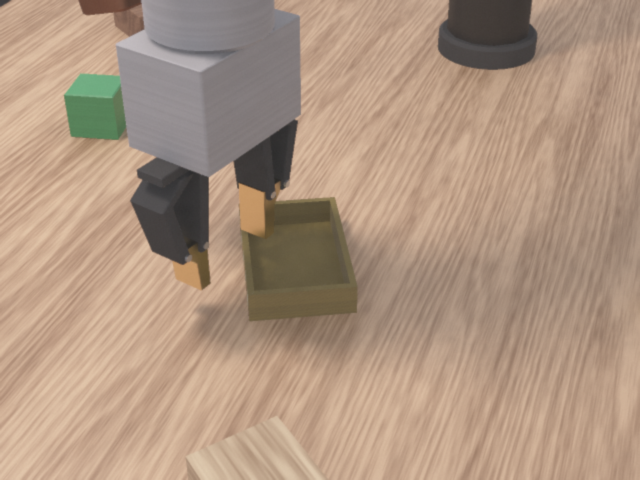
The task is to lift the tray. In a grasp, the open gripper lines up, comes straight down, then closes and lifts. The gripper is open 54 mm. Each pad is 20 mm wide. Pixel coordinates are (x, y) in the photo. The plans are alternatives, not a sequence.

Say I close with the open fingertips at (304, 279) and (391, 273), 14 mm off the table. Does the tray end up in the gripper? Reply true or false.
true

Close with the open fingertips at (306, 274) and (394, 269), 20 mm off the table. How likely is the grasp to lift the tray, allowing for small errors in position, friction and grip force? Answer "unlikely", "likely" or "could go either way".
could go either way

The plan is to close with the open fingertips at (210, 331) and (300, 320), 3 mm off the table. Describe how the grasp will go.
A finger hits the tray on the way in.
